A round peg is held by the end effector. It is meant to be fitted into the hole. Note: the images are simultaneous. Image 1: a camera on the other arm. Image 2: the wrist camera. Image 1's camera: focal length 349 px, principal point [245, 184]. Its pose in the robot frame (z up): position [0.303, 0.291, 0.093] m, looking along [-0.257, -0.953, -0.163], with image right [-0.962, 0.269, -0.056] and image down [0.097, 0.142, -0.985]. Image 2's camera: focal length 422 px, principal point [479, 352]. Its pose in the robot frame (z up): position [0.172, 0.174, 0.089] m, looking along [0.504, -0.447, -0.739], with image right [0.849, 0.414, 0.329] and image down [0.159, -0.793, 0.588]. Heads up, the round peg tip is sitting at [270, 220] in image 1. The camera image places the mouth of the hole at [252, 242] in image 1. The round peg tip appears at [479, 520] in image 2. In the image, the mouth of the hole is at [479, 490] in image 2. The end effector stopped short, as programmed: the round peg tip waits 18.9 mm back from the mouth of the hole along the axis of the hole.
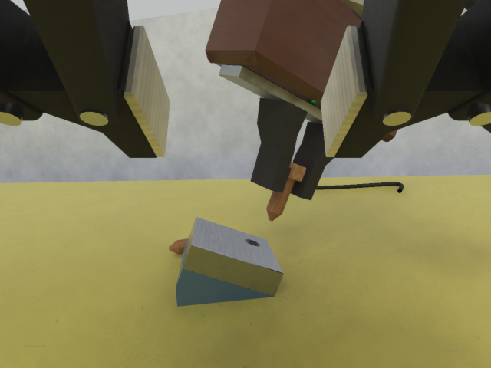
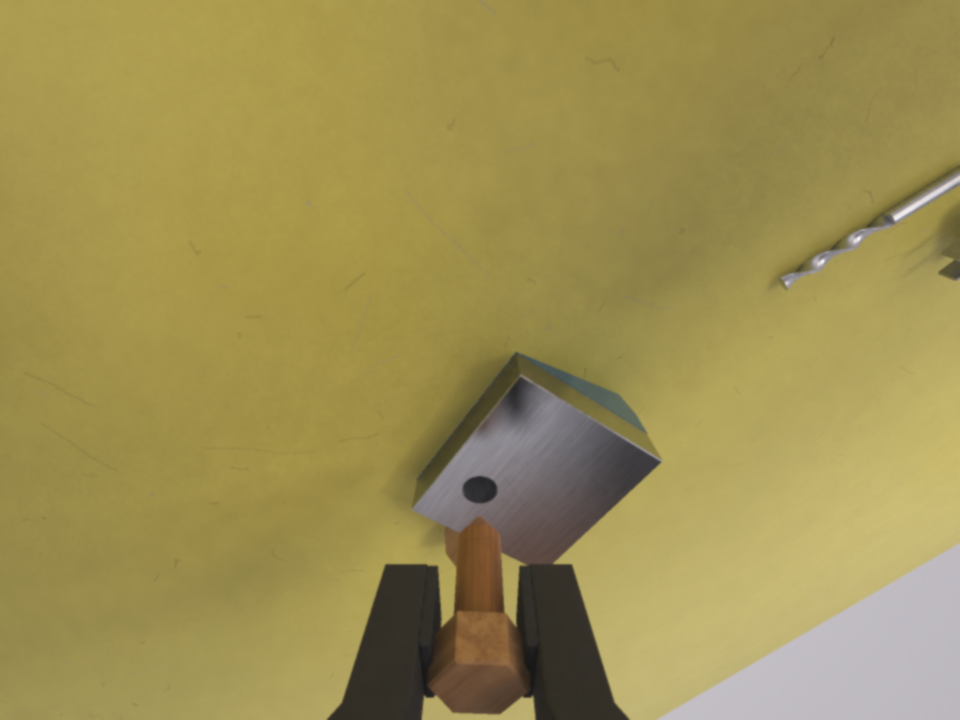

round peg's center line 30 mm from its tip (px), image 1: [287, 175]
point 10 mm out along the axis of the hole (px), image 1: [257, 228]
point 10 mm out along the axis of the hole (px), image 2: [479, 515]
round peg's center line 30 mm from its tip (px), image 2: [479, 640]
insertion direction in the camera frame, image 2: [0.00, -0.42, 0.91]
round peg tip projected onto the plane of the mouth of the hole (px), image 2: [479, 470]
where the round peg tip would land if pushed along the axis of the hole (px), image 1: [260, 247]
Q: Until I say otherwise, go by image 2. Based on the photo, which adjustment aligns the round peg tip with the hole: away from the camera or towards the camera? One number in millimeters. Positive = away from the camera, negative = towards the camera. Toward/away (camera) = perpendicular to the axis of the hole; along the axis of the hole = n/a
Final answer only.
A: 7.6
